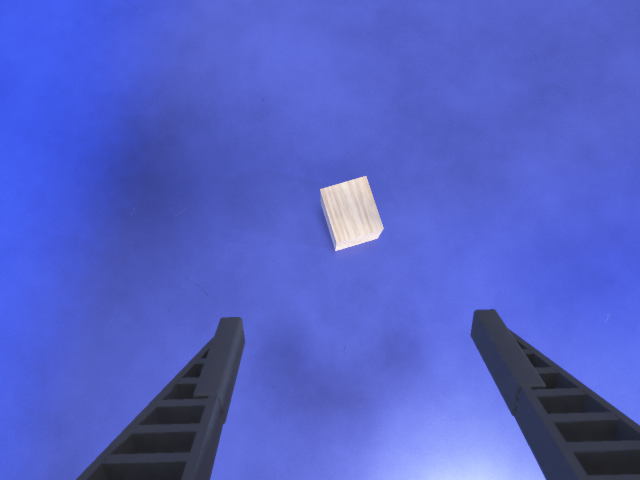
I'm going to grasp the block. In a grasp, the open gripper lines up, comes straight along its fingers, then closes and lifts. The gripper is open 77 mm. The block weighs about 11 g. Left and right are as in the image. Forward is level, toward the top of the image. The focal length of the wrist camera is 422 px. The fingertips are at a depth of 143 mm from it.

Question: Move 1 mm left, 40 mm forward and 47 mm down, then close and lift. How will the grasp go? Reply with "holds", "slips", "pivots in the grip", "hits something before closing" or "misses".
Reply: misses

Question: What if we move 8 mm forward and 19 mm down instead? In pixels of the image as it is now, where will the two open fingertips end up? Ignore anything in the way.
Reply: [254, 307] and [453, 301]

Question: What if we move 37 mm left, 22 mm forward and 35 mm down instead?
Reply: [176, 274] and [354, 268]

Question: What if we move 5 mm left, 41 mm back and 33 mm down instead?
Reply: [245, 431] and [438, 426]

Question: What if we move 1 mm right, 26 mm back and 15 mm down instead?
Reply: [252, 402] and [465, 396]

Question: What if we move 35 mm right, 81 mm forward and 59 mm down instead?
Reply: [339, 163] and [490, 157]

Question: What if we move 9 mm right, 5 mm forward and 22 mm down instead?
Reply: [278, 314] and [474, 308]
